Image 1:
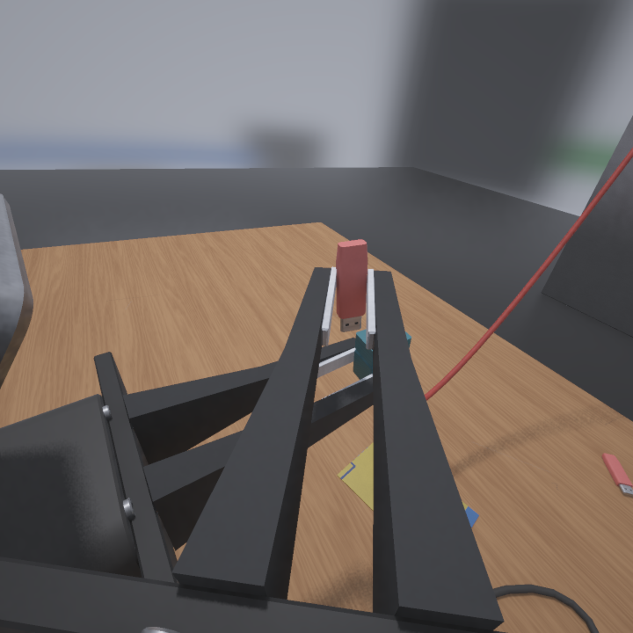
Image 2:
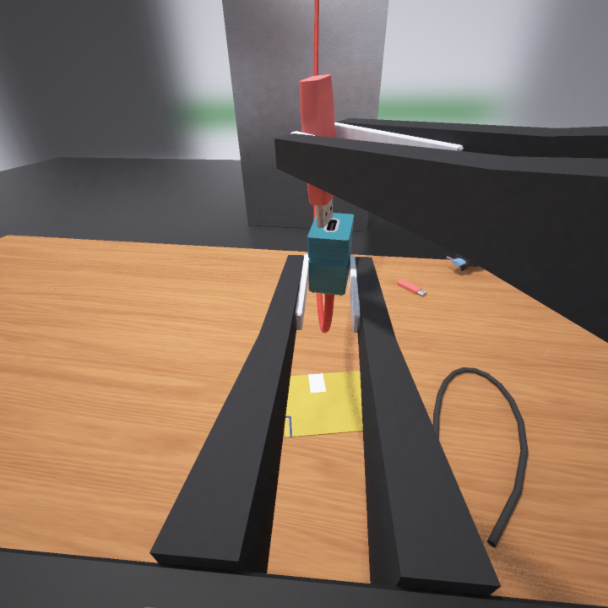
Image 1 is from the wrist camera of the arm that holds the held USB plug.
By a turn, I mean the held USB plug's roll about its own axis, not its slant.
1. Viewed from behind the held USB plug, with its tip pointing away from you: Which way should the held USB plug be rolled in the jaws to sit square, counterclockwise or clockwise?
Clockwise

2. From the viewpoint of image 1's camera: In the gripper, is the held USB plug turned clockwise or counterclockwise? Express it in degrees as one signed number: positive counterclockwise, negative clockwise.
+21
